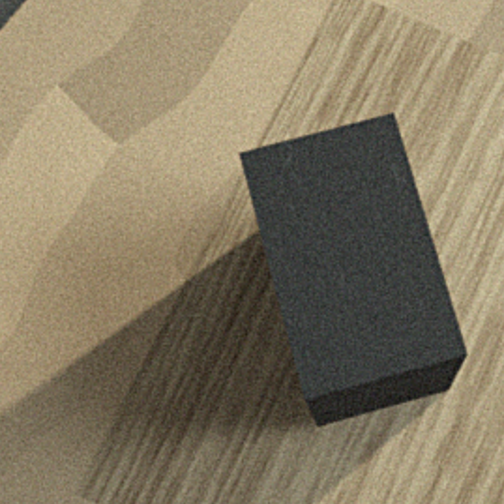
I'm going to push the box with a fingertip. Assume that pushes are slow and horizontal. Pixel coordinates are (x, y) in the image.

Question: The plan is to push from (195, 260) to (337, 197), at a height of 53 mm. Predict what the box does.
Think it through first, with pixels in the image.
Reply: In the image, it goes mostly right.
The center of mass is at (353, 282). Projected to the push's height, it's at (352, 274).
The push's line passes above the center of mass.
Pushing right, above the center of mass, turns it clockwise.
Answer: It slides, and turns clockwise by about 40° (seen from above).
